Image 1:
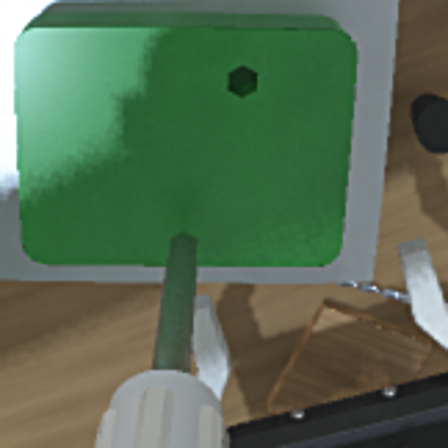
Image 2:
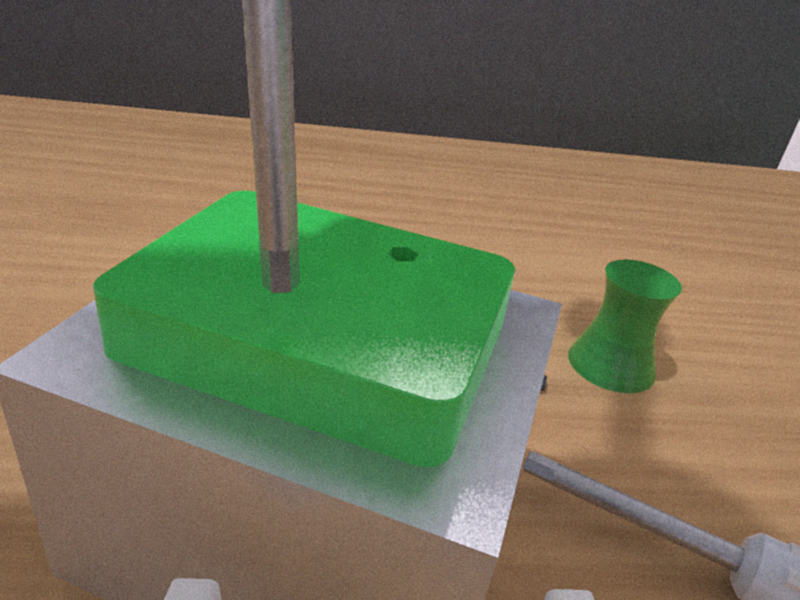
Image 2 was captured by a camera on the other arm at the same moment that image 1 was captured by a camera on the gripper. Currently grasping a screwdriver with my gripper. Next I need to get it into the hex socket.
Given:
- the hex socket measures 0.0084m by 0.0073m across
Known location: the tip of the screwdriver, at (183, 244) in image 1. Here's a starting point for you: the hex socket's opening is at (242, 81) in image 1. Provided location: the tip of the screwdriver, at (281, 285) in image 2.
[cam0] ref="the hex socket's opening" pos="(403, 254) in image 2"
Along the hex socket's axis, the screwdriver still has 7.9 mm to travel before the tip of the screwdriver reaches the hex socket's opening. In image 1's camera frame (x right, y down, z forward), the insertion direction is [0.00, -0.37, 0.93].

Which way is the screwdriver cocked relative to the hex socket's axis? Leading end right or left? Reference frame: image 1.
Right
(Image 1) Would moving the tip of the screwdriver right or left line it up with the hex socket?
Right
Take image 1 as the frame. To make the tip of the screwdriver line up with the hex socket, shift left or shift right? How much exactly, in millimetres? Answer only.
19 mm right
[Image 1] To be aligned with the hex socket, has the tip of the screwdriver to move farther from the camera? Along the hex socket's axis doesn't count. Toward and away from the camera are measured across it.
No
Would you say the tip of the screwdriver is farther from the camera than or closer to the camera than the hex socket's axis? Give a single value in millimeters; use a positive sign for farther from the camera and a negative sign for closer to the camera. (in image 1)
37
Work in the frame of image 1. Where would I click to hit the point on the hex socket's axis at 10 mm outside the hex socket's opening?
(245, 93)
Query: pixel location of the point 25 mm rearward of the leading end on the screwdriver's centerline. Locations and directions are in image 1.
(178, 292)
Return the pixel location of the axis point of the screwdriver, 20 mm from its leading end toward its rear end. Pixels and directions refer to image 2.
(276, 194)
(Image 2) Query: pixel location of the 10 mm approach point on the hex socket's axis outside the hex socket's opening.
(407, 219)
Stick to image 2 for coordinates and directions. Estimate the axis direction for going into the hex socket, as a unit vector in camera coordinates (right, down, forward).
[-0.11, 0.84, 0.54]
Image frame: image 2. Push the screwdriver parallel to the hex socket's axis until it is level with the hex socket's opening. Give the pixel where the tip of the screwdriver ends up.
(280, 317)
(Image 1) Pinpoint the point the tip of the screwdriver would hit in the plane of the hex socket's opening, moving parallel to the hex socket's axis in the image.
(183, 230)
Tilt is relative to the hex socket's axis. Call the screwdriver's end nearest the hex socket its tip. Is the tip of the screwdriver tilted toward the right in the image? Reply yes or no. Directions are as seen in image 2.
yes
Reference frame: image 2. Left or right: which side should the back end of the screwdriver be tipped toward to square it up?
Right
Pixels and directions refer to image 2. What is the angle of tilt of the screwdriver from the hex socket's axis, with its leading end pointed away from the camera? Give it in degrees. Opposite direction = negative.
-1
